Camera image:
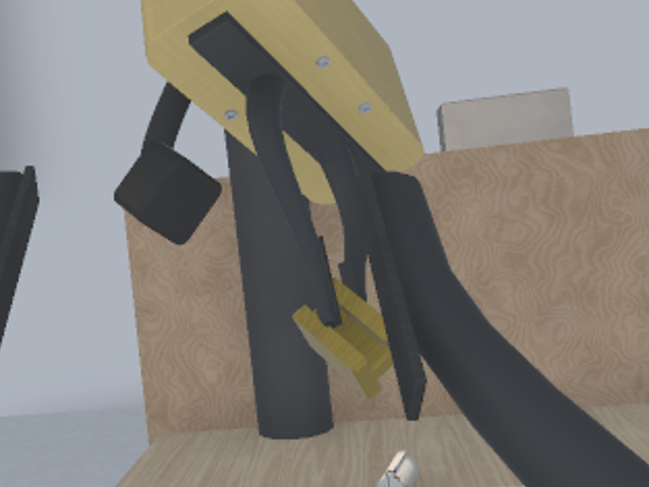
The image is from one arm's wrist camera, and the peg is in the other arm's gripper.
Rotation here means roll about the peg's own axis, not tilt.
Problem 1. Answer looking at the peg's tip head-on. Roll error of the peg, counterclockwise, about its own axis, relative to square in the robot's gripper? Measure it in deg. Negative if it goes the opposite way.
-16

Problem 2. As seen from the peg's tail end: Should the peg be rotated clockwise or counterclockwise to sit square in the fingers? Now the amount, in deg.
clockwise, 16°
